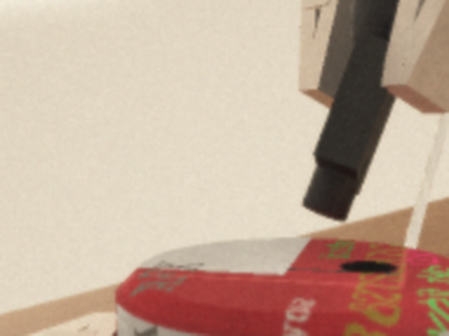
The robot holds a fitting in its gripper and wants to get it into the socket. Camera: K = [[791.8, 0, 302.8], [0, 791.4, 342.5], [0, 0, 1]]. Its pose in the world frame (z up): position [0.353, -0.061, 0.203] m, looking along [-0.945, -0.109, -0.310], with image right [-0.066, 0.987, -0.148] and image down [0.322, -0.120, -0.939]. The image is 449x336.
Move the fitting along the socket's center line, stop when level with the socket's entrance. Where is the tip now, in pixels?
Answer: (322, 251)
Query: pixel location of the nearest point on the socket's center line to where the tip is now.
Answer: (370, 225)
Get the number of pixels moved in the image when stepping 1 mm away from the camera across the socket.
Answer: 1.9
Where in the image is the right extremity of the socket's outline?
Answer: (398, 267)
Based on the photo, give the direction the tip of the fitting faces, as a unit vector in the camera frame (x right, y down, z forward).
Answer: [-0.36, 0.93, 0.03]
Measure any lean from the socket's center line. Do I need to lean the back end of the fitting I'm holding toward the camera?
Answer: Yes.
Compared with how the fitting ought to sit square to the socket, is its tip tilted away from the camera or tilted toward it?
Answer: Toward it
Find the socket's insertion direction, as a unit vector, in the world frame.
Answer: [0.02, -0.16, -0.99]
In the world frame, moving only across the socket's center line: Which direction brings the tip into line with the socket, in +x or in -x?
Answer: +x
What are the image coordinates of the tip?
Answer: (323, 213)
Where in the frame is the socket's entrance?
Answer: (368, 267)
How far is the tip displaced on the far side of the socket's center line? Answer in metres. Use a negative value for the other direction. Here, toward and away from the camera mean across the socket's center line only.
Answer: 0.0081
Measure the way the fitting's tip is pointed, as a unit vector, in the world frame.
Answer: [0.29, -0.47, -0.83]
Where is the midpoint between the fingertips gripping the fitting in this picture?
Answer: (368, 101)
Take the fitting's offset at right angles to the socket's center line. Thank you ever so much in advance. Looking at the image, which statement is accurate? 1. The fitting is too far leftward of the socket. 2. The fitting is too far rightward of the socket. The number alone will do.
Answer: 1
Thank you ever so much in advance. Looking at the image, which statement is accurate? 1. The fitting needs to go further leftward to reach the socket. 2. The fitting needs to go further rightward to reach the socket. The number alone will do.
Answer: 2
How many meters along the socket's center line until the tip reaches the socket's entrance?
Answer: 0.0046 m
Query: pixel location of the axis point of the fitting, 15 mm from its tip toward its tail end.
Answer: (368, 96)
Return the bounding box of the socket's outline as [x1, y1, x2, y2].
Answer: [339, 260, 398, 273]
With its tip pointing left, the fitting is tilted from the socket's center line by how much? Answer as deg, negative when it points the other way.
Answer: 19
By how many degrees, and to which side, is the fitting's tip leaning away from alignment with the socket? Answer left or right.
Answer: 19 degrees, left
